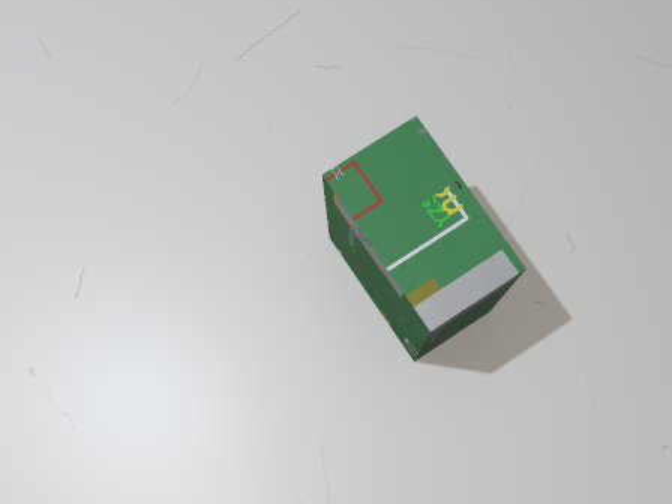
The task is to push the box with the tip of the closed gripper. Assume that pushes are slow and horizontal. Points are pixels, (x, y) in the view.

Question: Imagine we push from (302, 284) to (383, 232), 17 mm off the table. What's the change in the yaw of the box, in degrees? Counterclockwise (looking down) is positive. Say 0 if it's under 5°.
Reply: -22
